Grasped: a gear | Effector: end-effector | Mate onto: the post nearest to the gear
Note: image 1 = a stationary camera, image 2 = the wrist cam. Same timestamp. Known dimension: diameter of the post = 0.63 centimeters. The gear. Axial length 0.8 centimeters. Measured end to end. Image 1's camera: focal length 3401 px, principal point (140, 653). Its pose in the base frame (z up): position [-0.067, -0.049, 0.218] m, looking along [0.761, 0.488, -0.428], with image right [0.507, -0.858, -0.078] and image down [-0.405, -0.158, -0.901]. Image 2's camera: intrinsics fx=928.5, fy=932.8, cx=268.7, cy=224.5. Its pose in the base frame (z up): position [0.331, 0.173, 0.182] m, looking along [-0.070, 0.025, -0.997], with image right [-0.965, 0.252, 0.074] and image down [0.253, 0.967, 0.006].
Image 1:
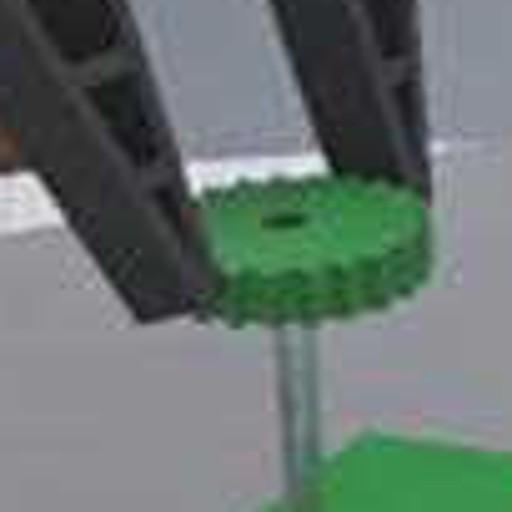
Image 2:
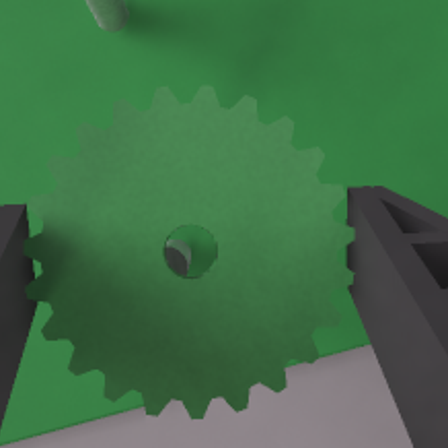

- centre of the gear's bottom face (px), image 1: (287, 275)
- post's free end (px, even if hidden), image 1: (293, 311)
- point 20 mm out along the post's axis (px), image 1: (285, 176)
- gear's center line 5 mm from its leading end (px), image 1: (285, 242)
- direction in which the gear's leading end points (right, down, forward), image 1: [0.07, 0.89, 0.45]
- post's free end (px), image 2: (165, 268)
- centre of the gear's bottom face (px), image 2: (190, 250)
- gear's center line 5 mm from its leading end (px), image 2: (190, 251)
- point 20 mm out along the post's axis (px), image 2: (159, 277)
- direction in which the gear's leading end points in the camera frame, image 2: [-0.08, 0.01, 1.00]
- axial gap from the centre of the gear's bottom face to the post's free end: 6.9 mm
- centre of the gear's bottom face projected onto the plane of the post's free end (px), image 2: (191, 249)
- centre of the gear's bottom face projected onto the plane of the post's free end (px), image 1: (290, 322)
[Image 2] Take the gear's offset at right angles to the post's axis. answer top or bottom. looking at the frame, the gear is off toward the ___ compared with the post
top
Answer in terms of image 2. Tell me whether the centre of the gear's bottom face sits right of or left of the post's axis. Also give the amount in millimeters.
right, 3.6 mm
